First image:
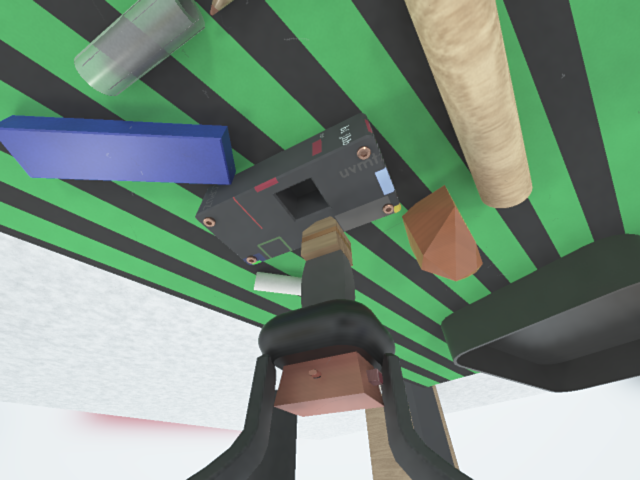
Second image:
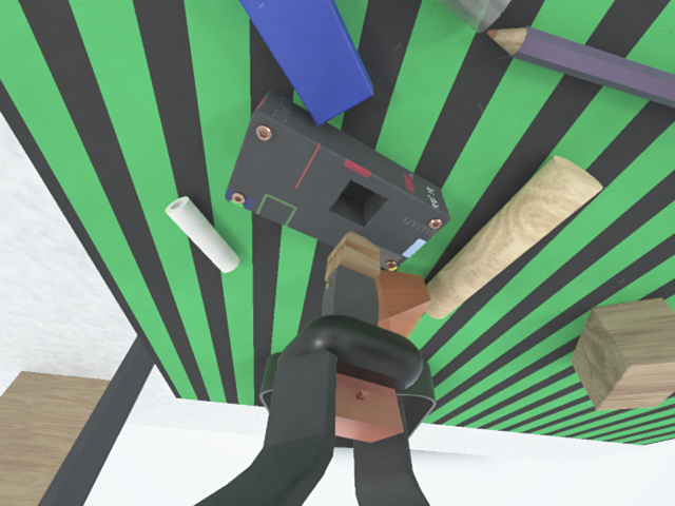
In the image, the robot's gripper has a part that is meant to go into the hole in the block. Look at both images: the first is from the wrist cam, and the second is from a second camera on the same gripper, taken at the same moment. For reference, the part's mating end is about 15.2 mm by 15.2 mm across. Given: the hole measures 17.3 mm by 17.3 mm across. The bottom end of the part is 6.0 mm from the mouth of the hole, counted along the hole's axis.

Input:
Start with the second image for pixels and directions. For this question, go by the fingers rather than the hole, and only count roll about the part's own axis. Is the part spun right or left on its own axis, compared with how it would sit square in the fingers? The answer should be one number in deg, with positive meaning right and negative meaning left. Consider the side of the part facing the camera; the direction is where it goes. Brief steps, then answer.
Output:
Across its leading end, its midline runs from (346, 236) to (360, 243)
Square in the fingers, that would run from (349, 234) to (358, 245)
So it's rolled about 27° left
Final answer: -27
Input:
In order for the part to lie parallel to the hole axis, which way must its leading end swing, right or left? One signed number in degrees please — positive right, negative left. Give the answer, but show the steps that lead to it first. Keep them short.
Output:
Leading end at (353, 239)
50 mm back along its center line: (348, 353)
If it were straight, that would be at (351, 354)
The difference has a component of 3.2 px left
At about 3.3 px/mm, that's 3.2 / 3.3 = 1.0 mm
Its back end leans asin(1.0 / 50) = 1° that way, so its leading end points right
Final answer: -1
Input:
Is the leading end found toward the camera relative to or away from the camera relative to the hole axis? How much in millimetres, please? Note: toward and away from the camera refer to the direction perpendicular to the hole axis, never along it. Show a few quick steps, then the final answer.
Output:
The second image: leading end at (353, 239), hole at (358, 206)
The first image: leading end at (326, 224), hole at (302, 201)
Let g be the gap along the axis, d the offset away from the second image's camera, and s the offset to the right in the second image
s ≈ -1.7 mm
In the second image it looks 14.2 mm out along the axis: 0.61 g + 0.79 d + 0.01 s = 14.2
In the first image it looks 11.1 mm across the axis (right is positive): 0.89 d + 0.45 s = 11.1
Solving: g = 6.0 mm, d = 13.3 mm
Final answer: away, 13.3 mm
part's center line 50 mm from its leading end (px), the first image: (328, 333)
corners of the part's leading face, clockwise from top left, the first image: (315, 221), (330, 216), (337, 226), (323, 232)
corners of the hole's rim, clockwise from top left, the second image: (350, 181), (387, 200), (364, 228), (329, 211)
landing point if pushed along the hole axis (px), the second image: (353, 230)
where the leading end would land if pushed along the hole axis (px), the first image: (326, 215)
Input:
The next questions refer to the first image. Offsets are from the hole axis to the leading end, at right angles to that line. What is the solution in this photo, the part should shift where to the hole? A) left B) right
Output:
A
